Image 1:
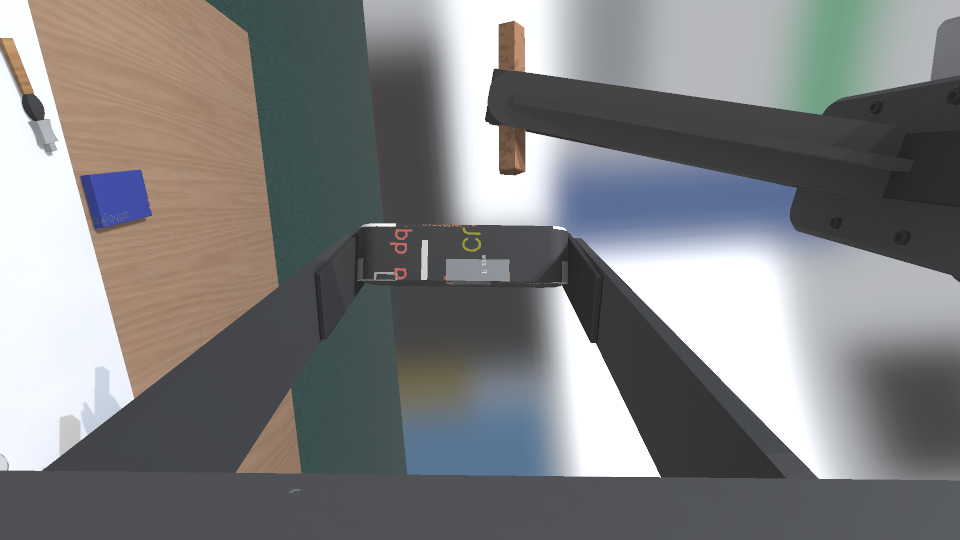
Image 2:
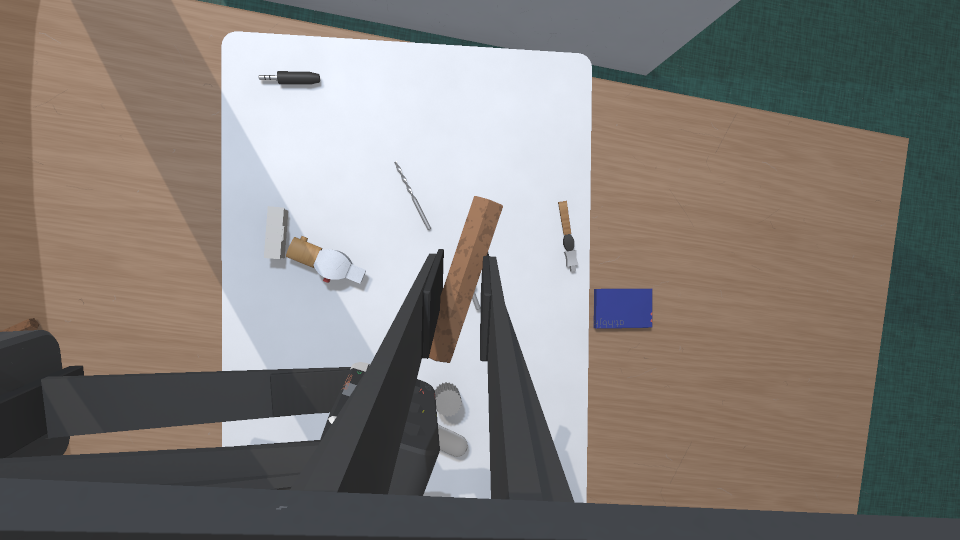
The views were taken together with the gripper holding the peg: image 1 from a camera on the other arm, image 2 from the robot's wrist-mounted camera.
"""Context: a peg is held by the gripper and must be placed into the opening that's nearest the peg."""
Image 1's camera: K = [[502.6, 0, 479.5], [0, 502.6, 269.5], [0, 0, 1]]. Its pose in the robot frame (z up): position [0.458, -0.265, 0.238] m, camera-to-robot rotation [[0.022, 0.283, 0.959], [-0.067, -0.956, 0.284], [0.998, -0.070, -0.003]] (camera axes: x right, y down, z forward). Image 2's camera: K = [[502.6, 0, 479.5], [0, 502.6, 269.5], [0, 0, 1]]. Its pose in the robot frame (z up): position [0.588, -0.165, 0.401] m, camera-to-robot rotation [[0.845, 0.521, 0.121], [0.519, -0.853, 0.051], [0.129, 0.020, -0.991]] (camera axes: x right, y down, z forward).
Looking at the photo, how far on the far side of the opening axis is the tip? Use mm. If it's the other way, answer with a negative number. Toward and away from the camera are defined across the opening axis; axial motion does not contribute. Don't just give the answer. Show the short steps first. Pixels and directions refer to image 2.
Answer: Image 2: tip at (435, 357), opening at (411, 428)
Image 1: tip at (511, 172), opening at (520, 237)
Let g be the gap along the axis, d the offset away from image 2's camera, and s the offset to the right in image 2
s ≈ -0.4 mm
In image 2 it looks 21.4 mm out along the axis: 0.93 g + 0.38 d = 21.4
In image 1 it looks -3.2 mm across the axis (right is positive): -1.0 d + 0.04 s = -3.2
Solving: g = 21.7 mm, d = 3.2 mm
Answer: 3.2
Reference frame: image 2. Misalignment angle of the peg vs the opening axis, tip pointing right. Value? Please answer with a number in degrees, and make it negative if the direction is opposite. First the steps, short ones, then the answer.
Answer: Tip at (435, 357)
30 mm back along its center line: (467, 263)
If it were straight, that would be at (470, 264)
The difference has a component of 3.0 px left
At about 3.35 px/mm, that's 3.0 / 3.35 = 0.9 mm
Its back end leans asin(0.9 / 30) = 2° that way, so its tip points right
Answer: 2
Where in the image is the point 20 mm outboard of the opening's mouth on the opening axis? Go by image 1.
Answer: (520, 178)
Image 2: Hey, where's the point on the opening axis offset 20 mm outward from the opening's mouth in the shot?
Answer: (434, 366)
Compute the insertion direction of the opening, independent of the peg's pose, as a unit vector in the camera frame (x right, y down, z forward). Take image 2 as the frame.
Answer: [-0.35, 0.94, 0.06]
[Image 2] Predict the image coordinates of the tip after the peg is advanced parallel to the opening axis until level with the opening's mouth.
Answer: (411, 424)
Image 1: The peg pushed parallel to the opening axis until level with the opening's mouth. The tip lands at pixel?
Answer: (510, 237)
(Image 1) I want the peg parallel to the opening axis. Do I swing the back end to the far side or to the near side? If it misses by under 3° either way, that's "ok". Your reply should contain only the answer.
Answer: ok
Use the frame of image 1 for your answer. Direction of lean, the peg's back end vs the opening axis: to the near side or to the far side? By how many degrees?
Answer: 2° to the near side
